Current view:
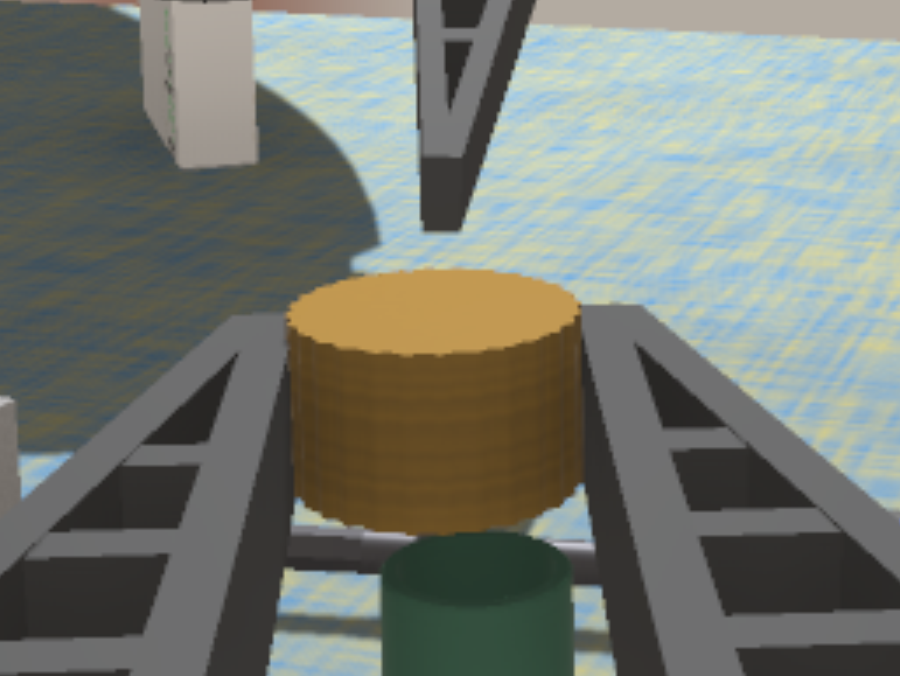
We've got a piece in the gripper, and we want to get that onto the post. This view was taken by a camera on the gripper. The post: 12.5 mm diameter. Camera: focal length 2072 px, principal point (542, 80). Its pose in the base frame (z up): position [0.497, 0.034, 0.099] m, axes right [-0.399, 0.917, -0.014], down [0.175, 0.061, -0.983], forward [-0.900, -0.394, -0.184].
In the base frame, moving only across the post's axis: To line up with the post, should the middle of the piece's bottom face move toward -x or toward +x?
+x
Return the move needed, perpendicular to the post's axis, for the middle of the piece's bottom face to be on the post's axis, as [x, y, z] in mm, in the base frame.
[2.4, 3.8, 0.0]
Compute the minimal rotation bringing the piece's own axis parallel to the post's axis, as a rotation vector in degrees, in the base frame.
[0, 0, 0]
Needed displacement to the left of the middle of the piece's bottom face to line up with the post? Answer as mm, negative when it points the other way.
-2
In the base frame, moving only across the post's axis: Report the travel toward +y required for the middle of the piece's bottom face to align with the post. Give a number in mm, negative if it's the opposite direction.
4
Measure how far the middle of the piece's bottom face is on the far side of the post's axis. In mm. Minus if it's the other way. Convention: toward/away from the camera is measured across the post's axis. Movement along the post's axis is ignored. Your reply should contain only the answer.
4
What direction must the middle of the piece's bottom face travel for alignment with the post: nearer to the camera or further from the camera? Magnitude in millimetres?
nearer, 4 mm
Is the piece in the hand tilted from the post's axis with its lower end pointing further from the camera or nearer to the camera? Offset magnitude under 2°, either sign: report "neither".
neither
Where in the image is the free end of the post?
(476, 567)
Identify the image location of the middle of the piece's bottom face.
(438, 477)
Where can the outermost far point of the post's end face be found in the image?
(474, 528)
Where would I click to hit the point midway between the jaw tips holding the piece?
(438, 380)
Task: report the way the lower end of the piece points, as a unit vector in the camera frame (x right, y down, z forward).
[0.01, 0.98, 0.18]
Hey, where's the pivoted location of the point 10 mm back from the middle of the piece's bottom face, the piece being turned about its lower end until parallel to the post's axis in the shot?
(434, 331)
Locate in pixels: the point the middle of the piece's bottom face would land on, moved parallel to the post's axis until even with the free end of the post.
(439, 544)
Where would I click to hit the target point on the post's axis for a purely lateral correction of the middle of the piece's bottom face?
(474, 498)
